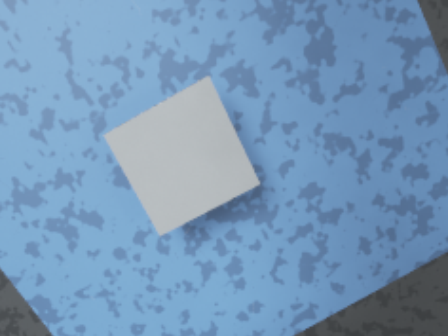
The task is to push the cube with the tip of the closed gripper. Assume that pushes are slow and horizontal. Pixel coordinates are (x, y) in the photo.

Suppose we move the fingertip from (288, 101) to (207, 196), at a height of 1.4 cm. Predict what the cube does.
It slides, and turns clockwise by about 45° (seen from above).
